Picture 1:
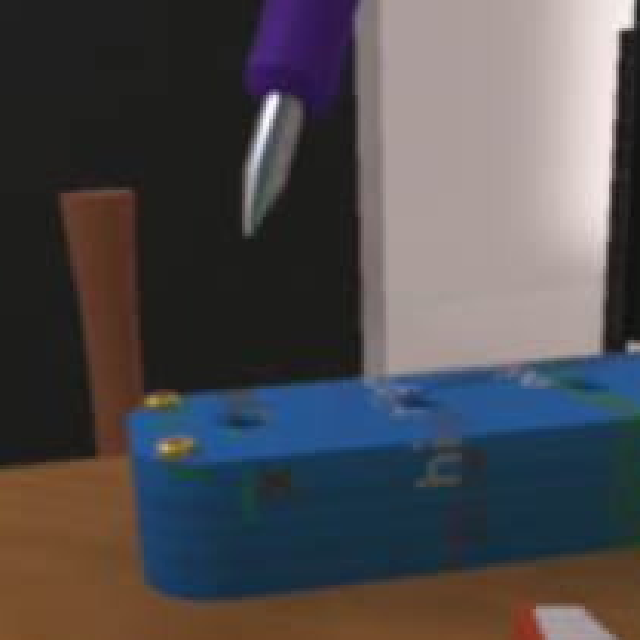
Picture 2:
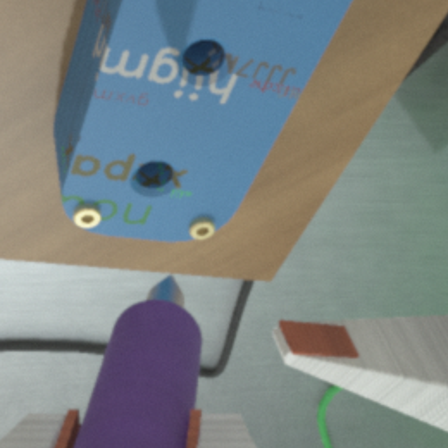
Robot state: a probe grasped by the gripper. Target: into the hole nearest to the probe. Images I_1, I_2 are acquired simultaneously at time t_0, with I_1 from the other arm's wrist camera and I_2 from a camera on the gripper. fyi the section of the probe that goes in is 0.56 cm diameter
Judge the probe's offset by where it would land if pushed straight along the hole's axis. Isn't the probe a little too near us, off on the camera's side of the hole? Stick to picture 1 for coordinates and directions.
No
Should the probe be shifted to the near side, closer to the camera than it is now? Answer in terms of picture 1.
Yes
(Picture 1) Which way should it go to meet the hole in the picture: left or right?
Left
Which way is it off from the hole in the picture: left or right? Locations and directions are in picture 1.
Right
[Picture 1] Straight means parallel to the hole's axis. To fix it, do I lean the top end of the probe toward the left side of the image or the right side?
Left side
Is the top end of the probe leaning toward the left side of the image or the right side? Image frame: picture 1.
Right side
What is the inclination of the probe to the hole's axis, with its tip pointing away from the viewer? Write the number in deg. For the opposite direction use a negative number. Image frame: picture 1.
-26
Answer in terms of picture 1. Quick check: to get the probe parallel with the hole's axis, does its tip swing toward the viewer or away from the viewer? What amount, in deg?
26° away
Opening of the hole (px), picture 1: (244, 417)
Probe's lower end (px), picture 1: (247, 235)
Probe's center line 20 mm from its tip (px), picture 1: (286, 97)
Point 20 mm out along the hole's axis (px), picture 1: (234, 272)
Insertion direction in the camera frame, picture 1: [0.05, 0.94, 0.33]
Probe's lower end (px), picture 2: (170, 276)
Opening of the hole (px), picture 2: (155, 179)
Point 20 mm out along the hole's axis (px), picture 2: (173, 266)
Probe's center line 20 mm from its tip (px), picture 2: (158, 336)
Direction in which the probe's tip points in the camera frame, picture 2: [0.00, -0.44, 0.90]
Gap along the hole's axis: 0.0243 m
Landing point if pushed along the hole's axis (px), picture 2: (148, 168)
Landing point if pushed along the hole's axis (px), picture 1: (258, 412)
